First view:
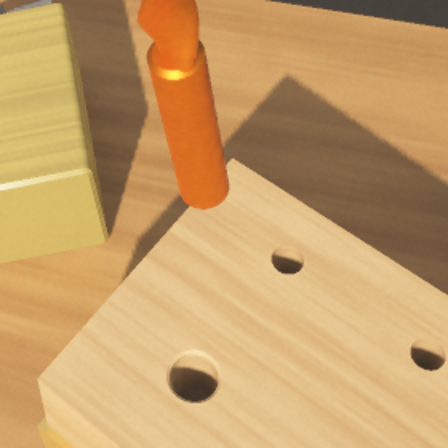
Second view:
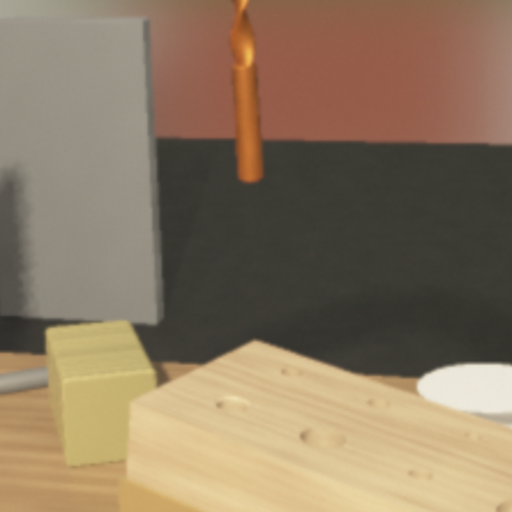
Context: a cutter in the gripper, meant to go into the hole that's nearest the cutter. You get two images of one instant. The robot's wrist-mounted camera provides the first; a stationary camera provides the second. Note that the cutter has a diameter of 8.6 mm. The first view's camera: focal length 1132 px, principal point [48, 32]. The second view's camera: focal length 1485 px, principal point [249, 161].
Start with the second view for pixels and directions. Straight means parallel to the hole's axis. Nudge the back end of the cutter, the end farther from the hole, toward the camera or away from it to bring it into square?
Away from it
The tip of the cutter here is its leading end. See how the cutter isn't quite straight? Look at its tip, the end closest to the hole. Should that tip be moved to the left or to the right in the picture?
Left
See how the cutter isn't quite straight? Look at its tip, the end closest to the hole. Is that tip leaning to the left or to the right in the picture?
Right
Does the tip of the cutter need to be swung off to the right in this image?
No.
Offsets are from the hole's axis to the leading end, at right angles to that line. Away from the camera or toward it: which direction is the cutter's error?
Toward the camera.
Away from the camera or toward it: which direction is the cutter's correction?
Away from the camera.
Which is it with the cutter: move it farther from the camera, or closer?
Move it farther from the camera, 1 mm.
